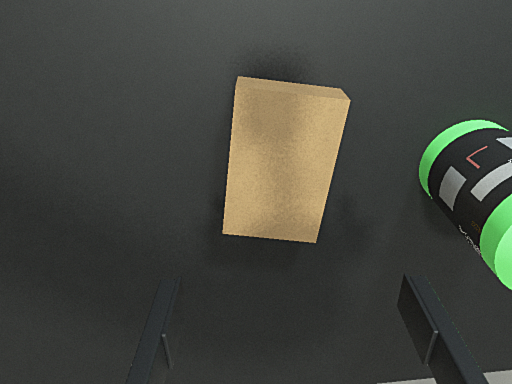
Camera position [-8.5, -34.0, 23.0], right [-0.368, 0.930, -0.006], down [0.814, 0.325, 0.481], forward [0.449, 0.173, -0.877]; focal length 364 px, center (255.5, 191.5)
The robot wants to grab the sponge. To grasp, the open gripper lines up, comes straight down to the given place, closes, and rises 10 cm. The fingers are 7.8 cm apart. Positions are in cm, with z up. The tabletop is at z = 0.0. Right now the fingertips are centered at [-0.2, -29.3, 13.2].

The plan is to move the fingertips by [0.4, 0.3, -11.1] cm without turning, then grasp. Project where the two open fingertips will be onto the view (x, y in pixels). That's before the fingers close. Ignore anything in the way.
[218, 172] and [340, 169]

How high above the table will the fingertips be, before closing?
2.0 cm

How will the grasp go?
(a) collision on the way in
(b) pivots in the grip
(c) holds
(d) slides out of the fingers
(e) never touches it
c
